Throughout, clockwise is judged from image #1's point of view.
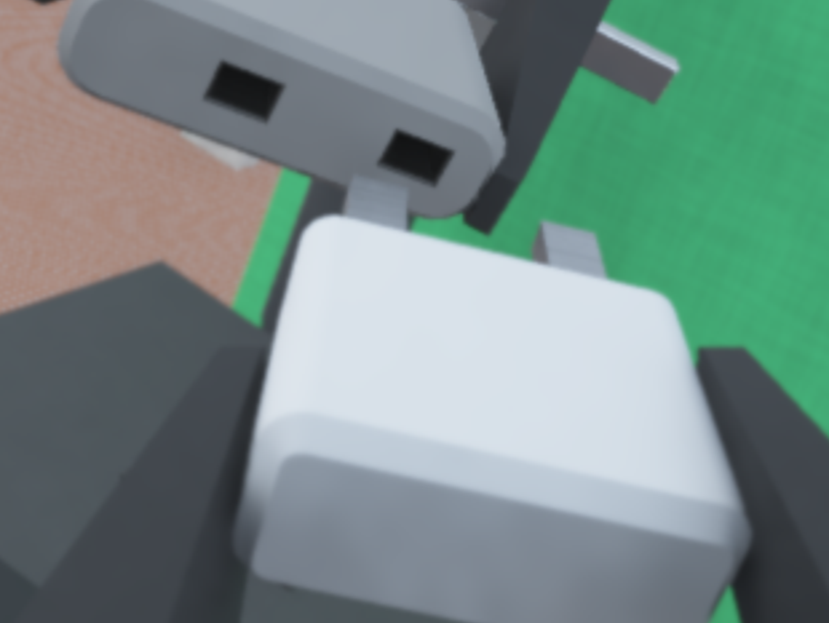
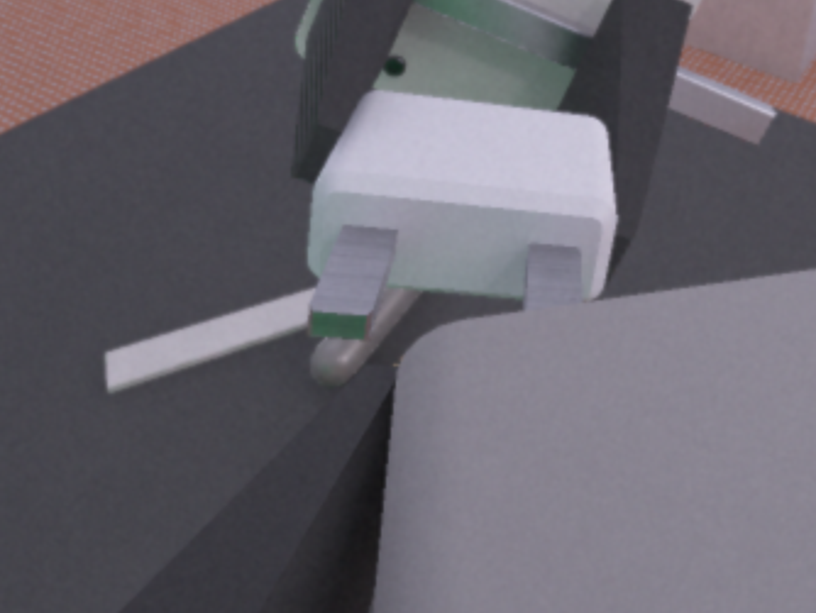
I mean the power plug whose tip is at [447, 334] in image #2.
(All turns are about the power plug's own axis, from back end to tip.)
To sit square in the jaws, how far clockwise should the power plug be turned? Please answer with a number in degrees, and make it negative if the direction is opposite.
-16
